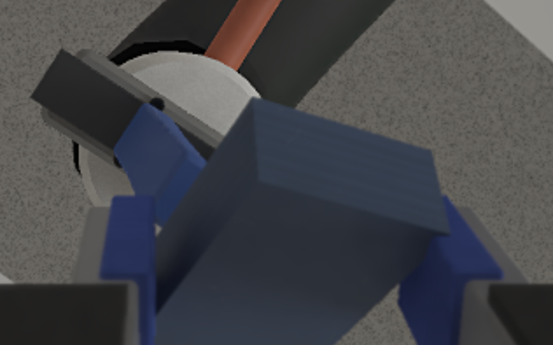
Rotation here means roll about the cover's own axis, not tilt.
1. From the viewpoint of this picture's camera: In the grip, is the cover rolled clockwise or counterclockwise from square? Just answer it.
Clockwise

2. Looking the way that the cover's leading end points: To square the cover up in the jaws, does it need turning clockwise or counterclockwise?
Counterclockwise
